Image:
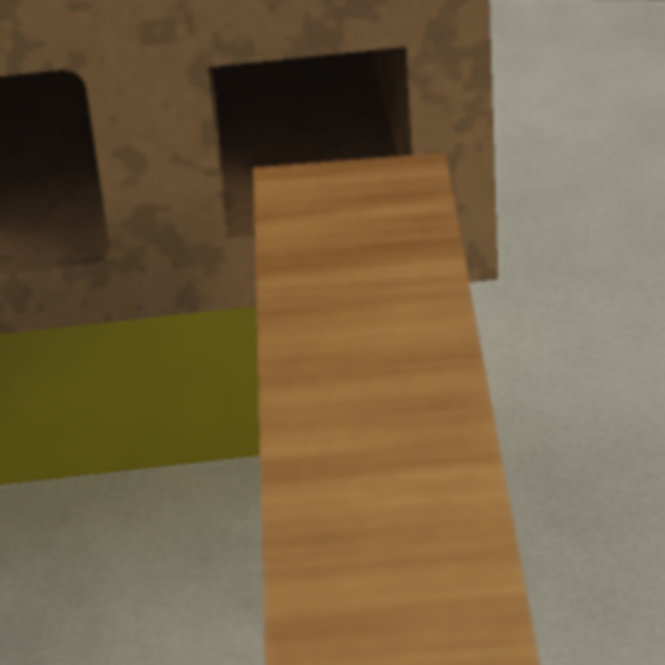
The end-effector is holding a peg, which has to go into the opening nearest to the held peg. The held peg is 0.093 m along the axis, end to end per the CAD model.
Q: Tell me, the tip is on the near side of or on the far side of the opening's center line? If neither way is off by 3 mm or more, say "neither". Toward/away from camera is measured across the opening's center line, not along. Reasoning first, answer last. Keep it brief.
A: Tip at (354, 230), opening at (314, 144)
Gap along the axis ≈ 12.9 mm
Pushed straight in, it lands at (337, 151)
Its miss has a component of 11.4 px to the far side
Scale that way ≈ 10.65 px/mm
Offset = 11.4 / 10.65 = 1.1 mm
Answer: neither

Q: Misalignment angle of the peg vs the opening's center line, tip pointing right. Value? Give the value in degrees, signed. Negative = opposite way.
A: +4

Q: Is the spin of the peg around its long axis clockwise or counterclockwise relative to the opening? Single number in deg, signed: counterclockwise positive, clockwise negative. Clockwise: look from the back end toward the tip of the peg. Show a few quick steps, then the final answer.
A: Across its tip, its midline runs from (271, 236) to (436, 223)
Matched to the opening, that would run from (271, 236) to (436, 223)
So it's rolled about 0°
Answer: 0

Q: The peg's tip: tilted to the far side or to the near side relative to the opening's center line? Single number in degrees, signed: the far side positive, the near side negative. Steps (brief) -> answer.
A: Tip at (354, 230)
30 mm back along its center line: (383, 525)
If it were straight, that would be at (406, 479)
The difference has a component of 43.3 px to the far side
At about 12.88 px/mm, that's 43.3 / 12.88 = 3.4 mm
Its back end leans asin(3.4 / 30) = 7° that way, so its tip points to the near side
Answer: -7

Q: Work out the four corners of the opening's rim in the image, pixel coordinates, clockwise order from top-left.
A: (207, 66), (406, 46), (416, 218), (226, 238)

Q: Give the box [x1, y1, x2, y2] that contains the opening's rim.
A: [207, 46, 416, 238]

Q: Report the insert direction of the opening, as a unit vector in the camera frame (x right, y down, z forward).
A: [-0.08, -0.44, 0.90]

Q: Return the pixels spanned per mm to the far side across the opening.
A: 10.7

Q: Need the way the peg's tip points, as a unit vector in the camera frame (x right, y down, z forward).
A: [-0.04, -0.54, 0.84]

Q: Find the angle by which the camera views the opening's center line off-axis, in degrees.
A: 28

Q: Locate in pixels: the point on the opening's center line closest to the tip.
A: (329, 222)
